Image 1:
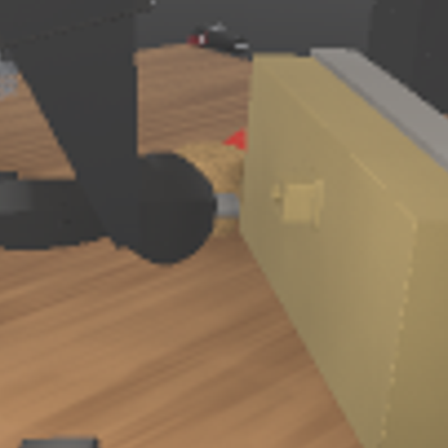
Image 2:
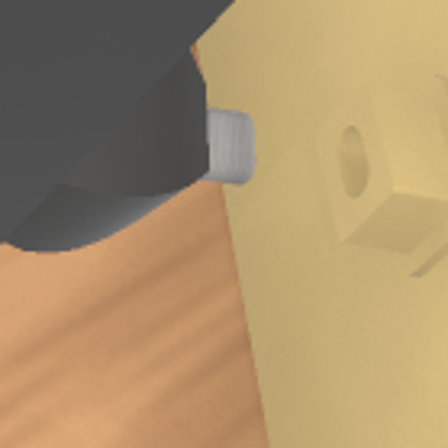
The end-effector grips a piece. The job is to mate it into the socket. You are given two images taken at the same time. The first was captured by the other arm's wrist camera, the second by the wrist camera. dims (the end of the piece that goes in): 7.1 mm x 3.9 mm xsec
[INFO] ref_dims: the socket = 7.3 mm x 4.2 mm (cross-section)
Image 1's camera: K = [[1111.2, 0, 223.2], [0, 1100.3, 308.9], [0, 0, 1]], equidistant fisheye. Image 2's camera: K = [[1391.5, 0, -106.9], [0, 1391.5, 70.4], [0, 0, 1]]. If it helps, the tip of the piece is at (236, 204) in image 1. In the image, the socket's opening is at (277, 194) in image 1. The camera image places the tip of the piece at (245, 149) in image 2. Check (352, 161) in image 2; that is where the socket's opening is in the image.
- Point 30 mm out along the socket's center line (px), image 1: (149, 195)
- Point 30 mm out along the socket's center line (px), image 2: (50, 106)
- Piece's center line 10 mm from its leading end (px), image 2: (146, 135)
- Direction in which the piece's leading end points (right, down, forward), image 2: [0.97, 0.14, 0.21]
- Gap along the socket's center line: 9 mm
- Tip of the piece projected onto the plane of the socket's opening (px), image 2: (331, 164)
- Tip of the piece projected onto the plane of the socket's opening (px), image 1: (274, 204)
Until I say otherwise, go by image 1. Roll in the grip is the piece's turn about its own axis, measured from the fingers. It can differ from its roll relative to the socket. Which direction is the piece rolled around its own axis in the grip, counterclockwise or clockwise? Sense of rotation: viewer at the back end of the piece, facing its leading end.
Clockwise
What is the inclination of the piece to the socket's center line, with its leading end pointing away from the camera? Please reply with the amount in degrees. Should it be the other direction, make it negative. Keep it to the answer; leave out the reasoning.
1
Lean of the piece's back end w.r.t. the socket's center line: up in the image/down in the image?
Down
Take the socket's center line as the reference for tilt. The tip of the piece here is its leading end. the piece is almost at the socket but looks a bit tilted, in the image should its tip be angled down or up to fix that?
its tip should be angled down.
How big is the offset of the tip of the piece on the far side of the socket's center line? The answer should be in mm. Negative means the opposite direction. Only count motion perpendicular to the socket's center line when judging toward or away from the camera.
3
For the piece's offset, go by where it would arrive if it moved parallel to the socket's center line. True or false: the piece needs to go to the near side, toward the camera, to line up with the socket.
True
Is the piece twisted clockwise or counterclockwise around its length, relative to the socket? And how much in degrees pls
Clockwise, 17°
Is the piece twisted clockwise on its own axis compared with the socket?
Yes
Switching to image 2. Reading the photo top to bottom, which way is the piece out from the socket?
Toward the bottom
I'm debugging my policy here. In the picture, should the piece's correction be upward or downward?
Upward
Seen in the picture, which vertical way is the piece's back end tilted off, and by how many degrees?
Down, 2°
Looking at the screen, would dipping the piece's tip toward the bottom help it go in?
Yes
